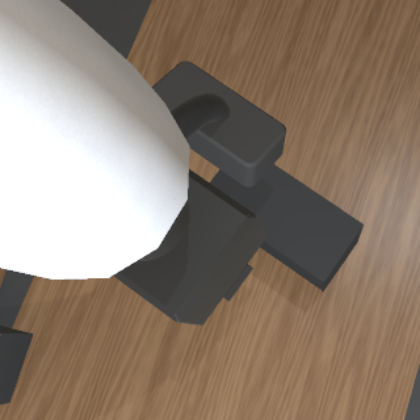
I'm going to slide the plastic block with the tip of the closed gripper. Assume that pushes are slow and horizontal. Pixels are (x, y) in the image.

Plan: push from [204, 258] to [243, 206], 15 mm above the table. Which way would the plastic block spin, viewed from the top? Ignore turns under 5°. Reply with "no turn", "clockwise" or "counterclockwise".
clockwise
